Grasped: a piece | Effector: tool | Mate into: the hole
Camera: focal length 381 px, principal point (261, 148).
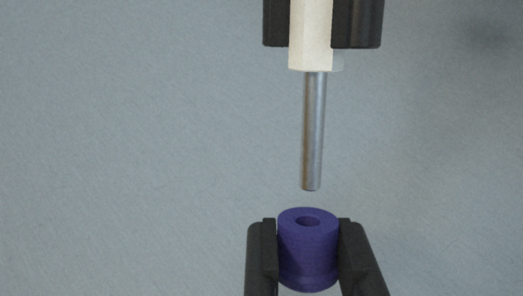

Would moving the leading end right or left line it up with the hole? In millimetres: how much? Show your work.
Leading end at (309, 187), hole at (307, 219)
Gap along the axis ≈ 12.9 mm
Pushed straight in, it lands at (307, 219)
Its miss has a component of 0.0 px right
Scale that way ≈ 2.69 px/mm
Offset = 0.0 / 2.69 = 0.0 mm
Answer: 0.0 mm
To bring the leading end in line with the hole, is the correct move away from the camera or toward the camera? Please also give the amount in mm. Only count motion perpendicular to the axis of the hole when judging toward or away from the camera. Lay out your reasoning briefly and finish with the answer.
Leading end at (309, 187), hole at (307, 219)
Gap along the axis ≈ 12.9 mm
Pushed straight in, it lands at (307, 219)
Its miss has a component of 0.0 px away from the camera
Scale that way ≈ 1.2 px/mm
Offset = 0.0 / 1.2 = 0.0 mm
Answer: 0.0 mm
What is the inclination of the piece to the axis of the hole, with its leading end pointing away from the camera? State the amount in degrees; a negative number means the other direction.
0
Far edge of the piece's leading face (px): (309, 184)
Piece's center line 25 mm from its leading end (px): (313, 120)
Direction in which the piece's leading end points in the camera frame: [-0.01, 0.96, 0.28]
